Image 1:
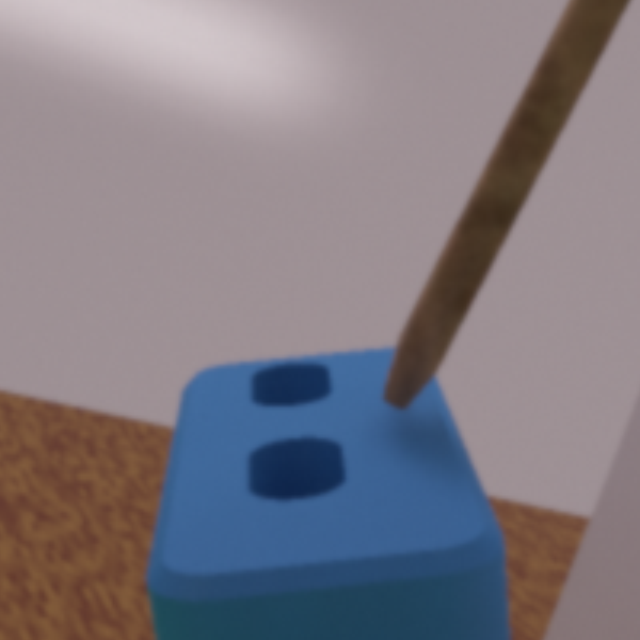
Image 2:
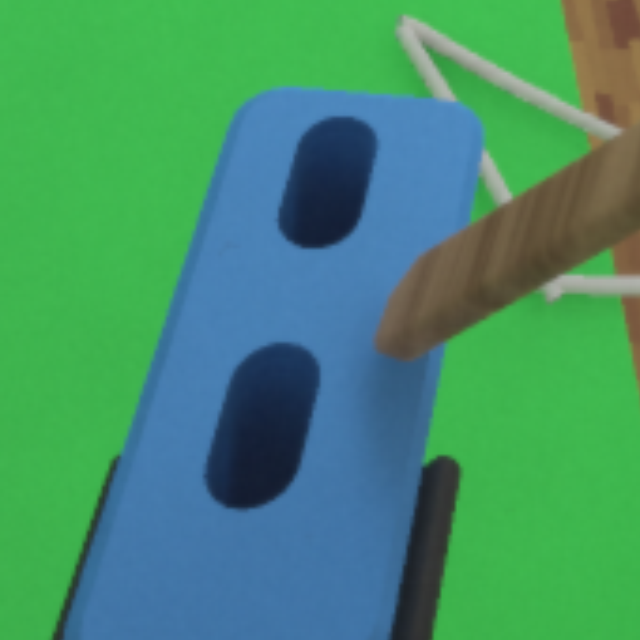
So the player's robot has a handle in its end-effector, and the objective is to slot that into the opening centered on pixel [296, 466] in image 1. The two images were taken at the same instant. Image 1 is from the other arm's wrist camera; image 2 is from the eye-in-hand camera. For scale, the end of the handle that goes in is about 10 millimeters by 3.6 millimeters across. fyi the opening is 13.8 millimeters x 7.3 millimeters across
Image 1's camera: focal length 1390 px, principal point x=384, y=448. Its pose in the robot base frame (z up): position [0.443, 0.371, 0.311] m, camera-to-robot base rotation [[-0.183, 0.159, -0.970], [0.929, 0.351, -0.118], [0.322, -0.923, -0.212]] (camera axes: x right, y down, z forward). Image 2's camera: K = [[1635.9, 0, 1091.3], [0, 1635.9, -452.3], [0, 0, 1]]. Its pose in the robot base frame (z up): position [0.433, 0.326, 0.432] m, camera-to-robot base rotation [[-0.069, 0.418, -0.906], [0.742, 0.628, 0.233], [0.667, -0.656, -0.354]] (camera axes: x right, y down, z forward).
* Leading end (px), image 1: x=395, y=397
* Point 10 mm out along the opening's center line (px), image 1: x=282, y=340
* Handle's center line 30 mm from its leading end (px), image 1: x=571, y=54
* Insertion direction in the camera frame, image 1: [0.08, 0.94, 0.33]
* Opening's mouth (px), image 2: x=264, y=423
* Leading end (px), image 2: x=391, y=321
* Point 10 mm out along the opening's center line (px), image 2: x=267, y=369
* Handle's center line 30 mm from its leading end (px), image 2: x=606, y=194
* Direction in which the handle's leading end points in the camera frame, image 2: [-0.76, 0.53, 0.37]
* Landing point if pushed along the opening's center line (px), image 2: x=390, y=332
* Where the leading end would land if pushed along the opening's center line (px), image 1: x=397, y=422
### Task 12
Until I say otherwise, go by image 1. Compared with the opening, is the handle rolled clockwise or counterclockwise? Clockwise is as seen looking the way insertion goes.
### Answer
Clockwise
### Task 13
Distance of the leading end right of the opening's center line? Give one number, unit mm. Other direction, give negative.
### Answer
8.3
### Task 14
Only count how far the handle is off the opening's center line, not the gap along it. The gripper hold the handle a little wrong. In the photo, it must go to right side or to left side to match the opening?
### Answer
Left side
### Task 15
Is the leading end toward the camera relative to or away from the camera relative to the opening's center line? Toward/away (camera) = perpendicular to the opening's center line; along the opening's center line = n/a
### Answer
Away
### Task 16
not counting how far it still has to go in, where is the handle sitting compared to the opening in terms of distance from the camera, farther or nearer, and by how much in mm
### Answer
farther, 8.4 mm
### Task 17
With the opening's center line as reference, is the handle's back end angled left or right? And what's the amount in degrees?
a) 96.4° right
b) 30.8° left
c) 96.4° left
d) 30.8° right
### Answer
d
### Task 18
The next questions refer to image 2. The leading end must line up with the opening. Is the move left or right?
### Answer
Left
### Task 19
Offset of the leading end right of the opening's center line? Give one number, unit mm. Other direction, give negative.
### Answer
9.5
